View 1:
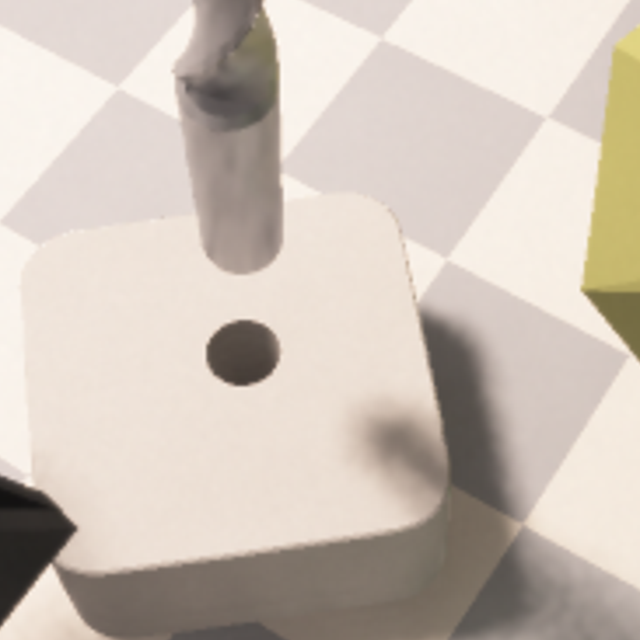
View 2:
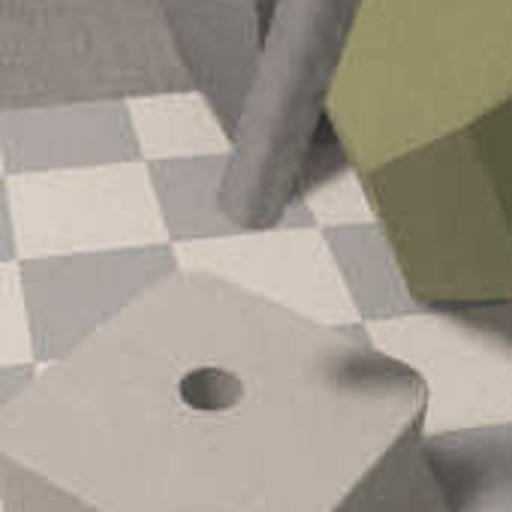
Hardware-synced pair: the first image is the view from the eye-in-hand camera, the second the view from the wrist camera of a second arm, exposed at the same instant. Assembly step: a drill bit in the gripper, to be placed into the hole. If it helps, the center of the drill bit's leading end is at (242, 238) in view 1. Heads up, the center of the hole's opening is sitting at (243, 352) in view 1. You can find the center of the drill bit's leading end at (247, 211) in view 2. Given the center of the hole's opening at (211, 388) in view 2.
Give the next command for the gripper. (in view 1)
Tilt the drill bit's top 13.8 degrees to the far side, pivoting on its bottom. Move the drill bit 1.9 mm left and 3.3 mm to the far side. Then push it straight in.
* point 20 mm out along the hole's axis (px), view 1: (228, 266)
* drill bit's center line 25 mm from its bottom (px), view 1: (233, 147)
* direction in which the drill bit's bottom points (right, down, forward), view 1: [0.02, 0.36, 0.93]
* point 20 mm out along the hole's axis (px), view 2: (214, 275)
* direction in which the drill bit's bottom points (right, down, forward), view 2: [-0.24, 0.62, 0.75]
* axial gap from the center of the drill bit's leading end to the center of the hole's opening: 30.6 mm
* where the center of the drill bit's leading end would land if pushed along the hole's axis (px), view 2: (238, 391)
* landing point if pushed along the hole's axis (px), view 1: (262, 374)
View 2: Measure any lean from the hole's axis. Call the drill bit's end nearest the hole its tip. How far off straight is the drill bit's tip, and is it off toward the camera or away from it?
7.0°, away from the camera
